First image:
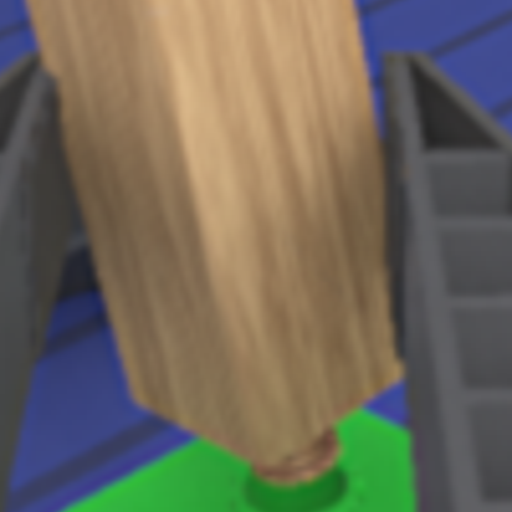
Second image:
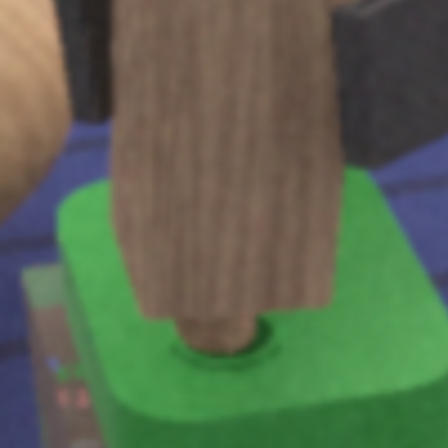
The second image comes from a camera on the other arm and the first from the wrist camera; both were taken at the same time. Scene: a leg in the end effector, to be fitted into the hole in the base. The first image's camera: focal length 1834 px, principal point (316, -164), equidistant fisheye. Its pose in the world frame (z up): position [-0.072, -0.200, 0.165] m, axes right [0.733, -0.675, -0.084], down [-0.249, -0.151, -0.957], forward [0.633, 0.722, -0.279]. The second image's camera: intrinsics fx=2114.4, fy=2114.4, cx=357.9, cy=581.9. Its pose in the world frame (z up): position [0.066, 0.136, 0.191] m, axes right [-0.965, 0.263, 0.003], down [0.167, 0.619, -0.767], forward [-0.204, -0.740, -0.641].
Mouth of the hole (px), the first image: (295, 485)
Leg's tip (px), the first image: (295, 457)
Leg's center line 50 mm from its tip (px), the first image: (193, 25)
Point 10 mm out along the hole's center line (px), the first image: (286, 407)
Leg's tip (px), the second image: (214, 330)
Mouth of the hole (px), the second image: (226, 333)
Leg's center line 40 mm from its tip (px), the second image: (232, 25)
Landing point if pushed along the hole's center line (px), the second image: (215, 343)
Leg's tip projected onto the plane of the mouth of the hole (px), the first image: (296, 471)
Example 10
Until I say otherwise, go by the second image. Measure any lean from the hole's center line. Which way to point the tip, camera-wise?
Toward the camera.
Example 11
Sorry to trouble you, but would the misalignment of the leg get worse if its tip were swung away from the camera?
Yes
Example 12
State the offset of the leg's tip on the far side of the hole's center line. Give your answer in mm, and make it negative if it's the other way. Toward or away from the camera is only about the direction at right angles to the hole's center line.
-2.1
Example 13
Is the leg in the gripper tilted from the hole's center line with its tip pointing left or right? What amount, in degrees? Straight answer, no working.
Left, 5°
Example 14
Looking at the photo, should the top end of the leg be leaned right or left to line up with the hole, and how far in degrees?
Left, 5°
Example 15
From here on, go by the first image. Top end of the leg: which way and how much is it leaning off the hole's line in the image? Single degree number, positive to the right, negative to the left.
-6°
